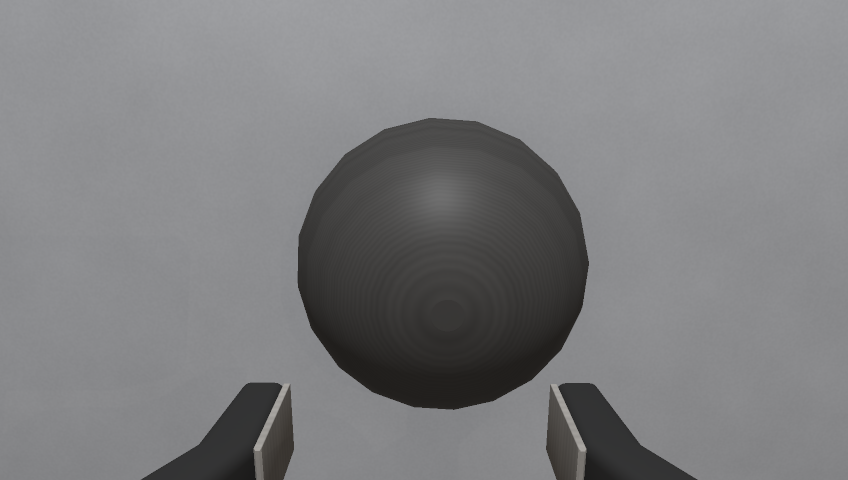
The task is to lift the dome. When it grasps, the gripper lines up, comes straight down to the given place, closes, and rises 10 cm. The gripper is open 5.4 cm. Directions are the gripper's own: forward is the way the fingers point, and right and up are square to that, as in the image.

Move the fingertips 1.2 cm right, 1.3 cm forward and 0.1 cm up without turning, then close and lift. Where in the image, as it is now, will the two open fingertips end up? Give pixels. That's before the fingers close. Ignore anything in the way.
[354, 383] and [585, 383]

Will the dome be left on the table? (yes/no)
yes
